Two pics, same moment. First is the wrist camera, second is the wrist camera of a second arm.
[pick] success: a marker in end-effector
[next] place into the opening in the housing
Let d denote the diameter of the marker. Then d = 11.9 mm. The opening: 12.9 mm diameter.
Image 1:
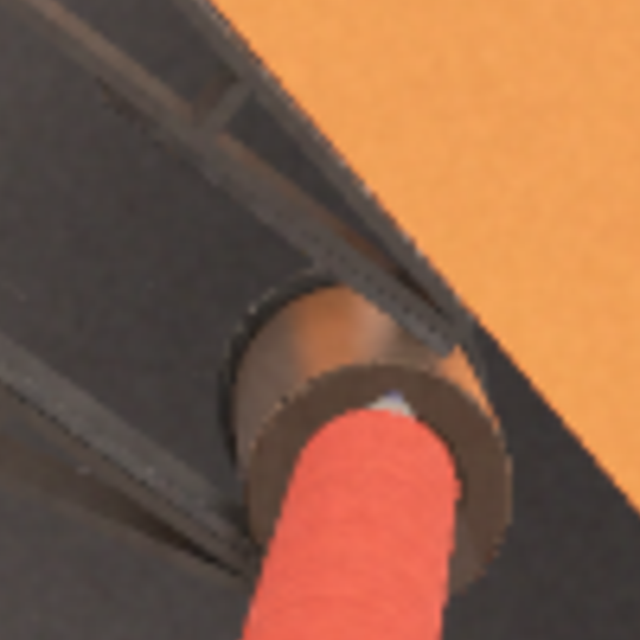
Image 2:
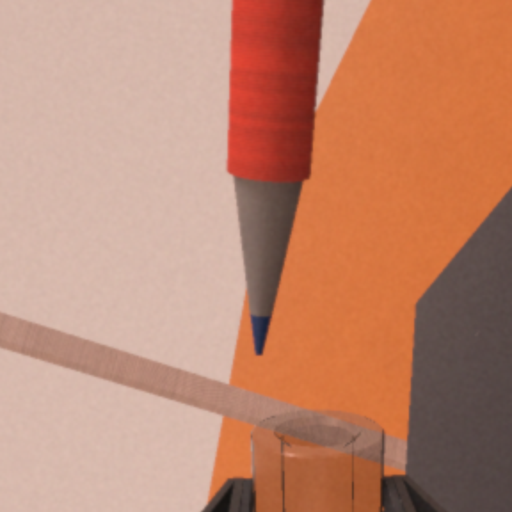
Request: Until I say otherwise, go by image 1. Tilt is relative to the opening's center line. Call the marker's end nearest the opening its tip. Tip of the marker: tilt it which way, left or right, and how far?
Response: 8° to the left
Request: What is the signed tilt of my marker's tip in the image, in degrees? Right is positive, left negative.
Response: 8°
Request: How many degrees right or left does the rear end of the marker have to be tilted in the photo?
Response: 8° right.
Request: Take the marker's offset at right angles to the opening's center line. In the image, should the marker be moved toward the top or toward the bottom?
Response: Bottom
